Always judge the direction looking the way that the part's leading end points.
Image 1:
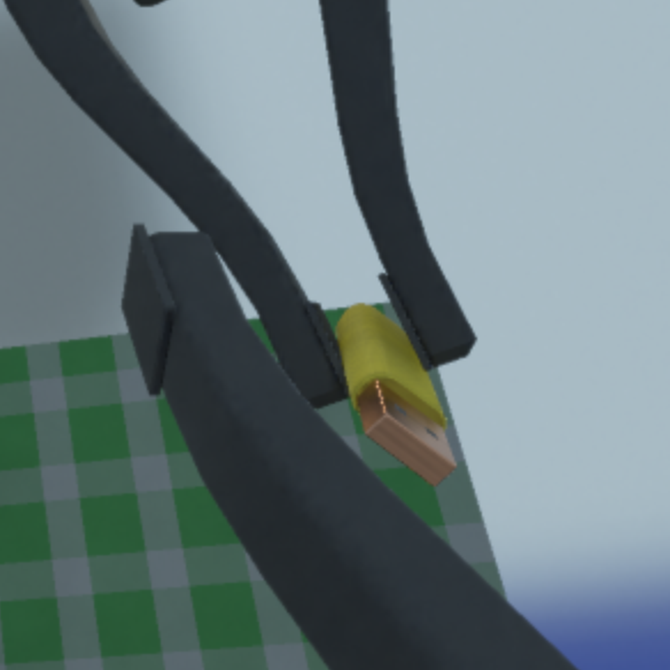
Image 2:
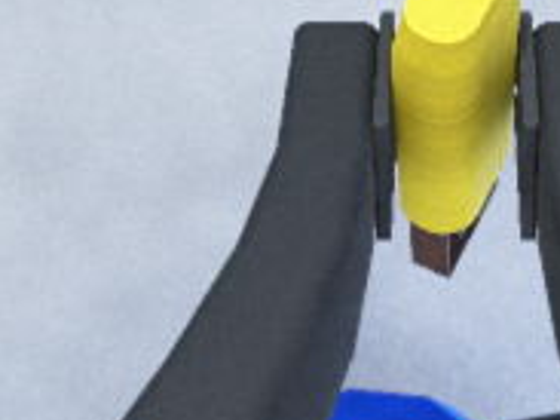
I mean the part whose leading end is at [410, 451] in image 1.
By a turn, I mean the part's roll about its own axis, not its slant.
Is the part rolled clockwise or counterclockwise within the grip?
Clockwise
